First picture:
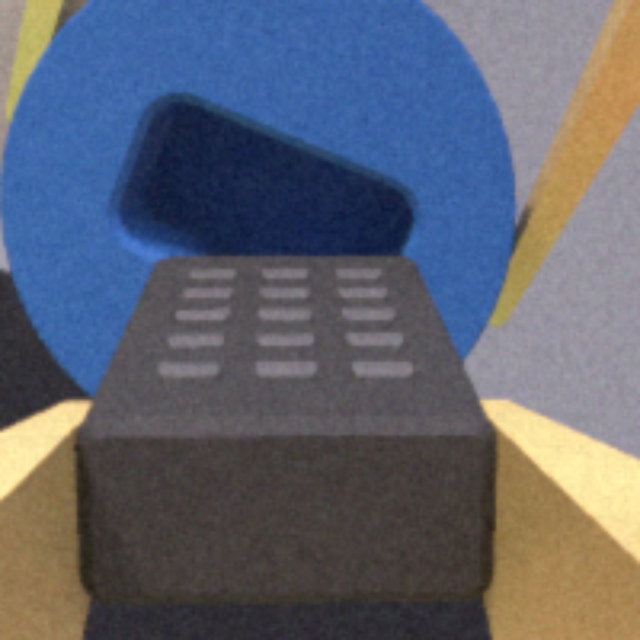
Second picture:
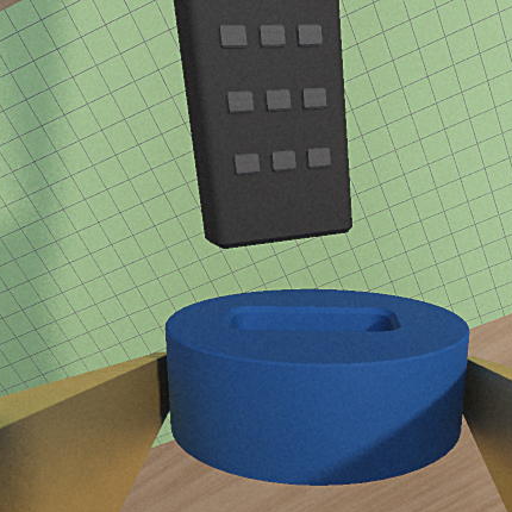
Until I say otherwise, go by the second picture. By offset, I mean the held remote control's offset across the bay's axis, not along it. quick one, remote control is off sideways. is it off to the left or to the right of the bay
to the left

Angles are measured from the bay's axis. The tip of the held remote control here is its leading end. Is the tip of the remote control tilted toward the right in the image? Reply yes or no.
yes

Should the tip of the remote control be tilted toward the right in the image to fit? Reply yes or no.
no

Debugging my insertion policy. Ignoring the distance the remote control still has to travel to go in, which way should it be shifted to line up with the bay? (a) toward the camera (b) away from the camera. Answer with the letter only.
a
